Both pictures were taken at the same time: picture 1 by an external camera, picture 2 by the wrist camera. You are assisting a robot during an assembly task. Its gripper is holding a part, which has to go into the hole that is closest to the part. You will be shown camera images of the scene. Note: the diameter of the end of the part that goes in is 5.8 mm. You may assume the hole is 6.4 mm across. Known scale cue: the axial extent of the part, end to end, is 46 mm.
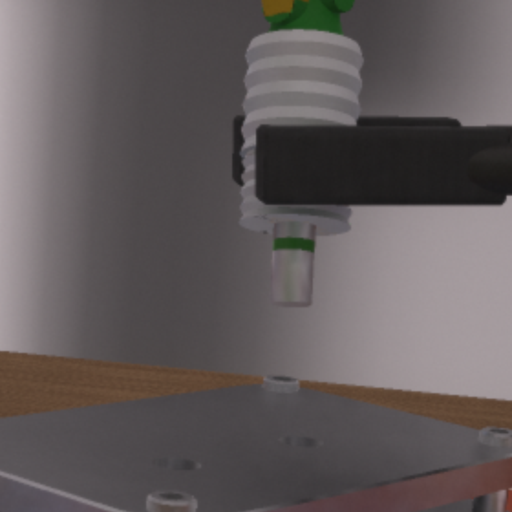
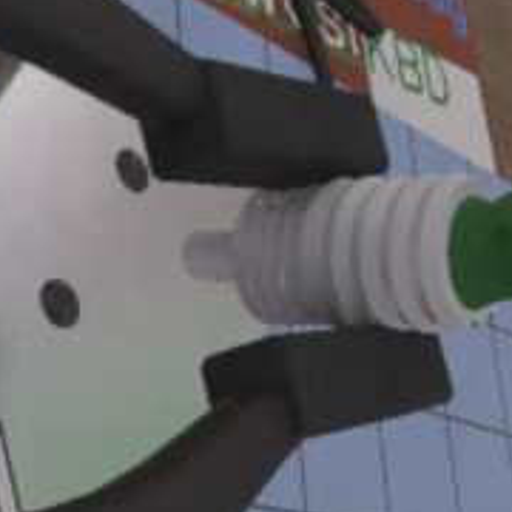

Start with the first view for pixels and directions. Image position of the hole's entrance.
(301, 441)

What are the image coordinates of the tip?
(290, 304)

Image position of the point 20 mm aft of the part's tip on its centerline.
(298, 160)

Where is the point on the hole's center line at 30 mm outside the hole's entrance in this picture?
(322, 227)

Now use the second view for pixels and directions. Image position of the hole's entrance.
(60, 303)

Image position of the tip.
(197, 255)

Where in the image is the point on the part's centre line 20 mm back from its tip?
(343, 254)

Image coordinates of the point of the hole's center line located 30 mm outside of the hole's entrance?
(251, 227)

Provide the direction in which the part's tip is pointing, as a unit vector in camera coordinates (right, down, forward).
[-0.84, 0.01, 0.54]

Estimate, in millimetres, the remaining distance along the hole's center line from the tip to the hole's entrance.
19.2 mm

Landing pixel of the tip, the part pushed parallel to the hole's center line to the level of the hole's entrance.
(80, 301)

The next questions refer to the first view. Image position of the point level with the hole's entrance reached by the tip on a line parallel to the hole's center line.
(277, 440)

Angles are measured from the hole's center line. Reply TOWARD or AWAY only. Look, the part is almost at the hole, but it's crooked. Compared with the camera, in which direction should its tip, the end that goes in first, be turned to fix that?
AWAY

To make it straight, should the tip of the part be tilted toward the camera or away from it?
The tip should be tilted 16° away from the camera.

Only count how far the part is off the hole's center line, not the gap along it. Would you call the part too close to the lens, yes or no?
Yes

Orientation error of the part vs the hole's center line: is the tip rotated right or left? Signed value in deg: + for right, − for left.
2

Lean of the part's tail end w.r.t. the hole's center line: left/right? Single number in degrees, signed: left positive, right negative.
2

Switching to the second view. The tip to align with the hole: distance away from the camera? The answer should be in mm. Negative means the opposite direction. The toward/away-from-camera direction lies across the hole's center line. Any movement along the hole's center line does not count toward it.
-3.4

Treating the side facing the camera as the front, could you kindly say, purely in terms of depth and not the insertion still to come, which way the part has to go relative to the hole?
Toward the front

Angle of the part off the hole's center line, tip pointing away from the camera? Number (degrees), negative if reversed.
4

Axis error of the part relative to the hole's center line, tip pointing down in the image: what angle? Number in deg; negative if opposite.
-16

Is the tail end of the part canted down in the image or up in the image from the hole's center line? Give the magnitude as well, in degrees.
16° down
